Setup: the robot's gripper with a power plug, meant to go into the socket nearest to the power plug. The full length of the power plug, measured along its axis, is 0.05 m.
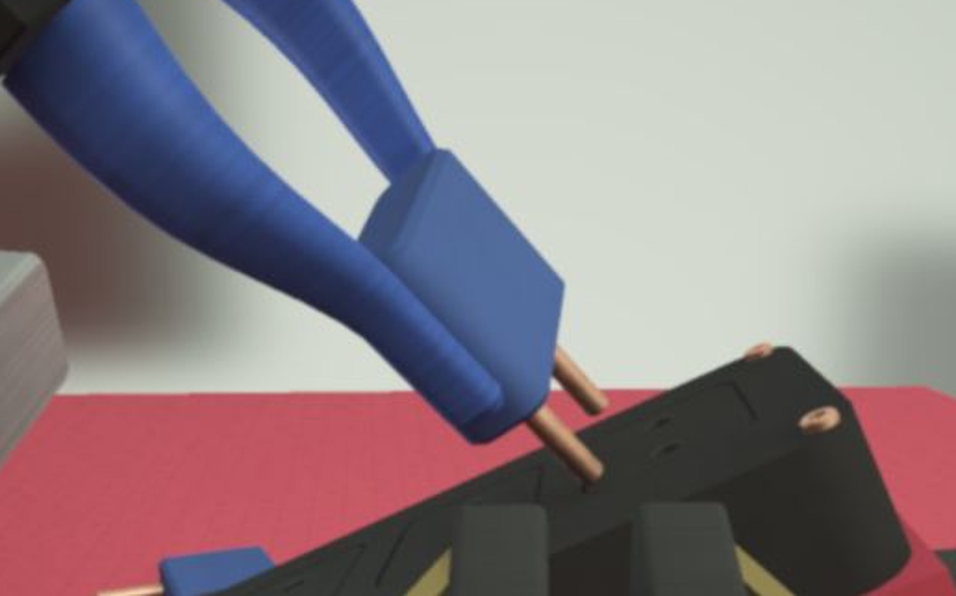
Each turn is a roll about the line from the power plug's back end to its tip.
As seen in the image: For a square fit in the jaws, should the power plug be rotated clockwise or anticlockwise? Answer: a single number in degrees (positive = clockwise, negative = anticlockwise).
-3
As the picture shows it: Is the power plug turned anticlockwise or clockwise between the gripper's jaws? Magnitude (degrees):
3 deg clockwise
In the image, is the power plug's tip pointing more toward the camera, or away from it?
Away
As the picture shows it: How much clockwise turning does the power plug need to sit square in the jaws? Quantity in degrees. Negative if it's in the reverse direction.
-3
